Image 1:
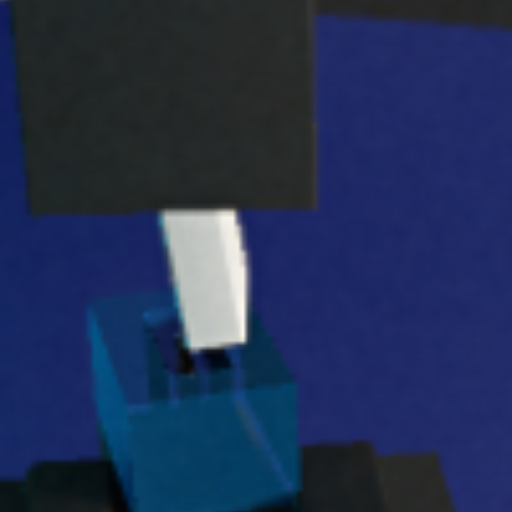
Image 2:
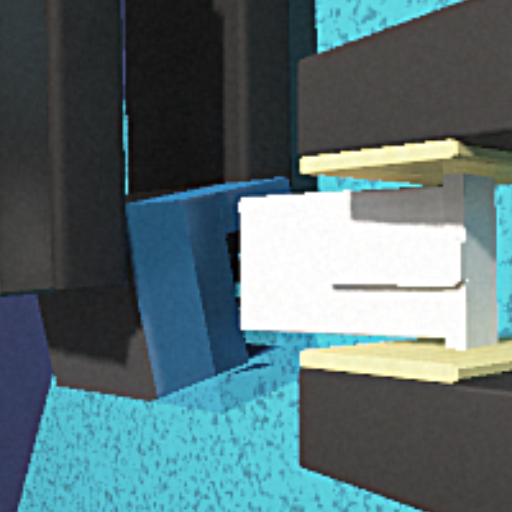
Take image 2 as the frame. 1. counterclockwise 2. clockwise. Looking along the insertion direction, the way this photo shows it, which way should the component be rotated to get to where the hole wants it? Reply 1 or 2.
1
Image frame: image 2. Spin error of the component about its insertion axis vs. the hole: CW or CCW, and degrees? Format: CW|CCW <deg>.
CW 13
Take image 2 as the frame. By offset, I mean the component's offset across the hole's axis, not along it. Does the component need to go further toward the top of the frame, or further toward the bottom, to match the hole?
Further toward the bottom
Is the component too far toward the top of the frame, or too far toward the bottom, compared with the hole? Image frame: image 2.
Too far toward the top
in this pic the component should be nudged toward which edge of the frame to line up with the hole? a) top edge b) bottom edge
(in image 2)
b
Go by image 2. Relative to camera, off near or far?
Near
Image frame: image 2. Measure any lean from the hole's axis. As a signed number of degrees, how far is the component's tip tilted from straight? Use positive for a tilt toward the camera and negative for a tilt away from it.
+7°
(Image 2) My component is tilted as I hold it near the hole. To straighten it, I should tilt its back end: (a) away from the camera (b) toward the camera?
b
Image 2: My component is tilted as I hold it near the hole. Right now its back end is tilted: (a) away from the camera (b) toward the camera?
a
